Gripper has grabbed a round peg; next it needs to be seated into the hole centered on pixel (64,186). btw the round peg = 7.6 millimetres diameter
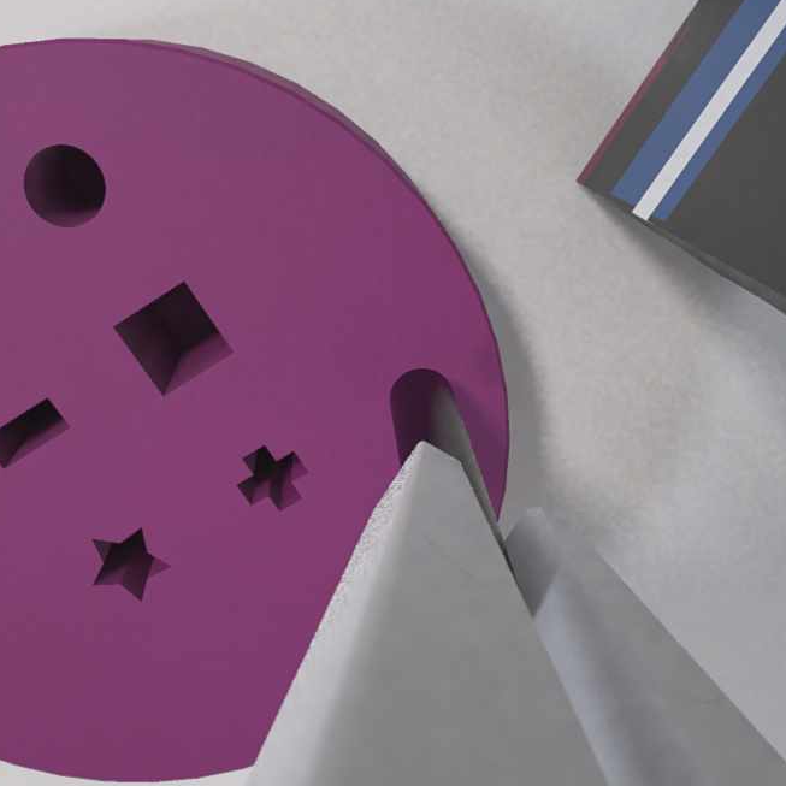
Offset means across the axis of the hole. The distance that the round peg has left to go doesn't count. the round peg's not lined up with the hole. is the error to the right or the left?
to the right

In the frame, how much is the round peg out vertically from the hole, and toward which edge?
23.6 mm, toward the bottom edge

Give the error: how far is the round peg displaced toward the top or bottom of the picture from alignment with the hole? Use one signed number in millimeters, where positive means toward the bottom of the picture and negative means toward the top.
+23.6 mm
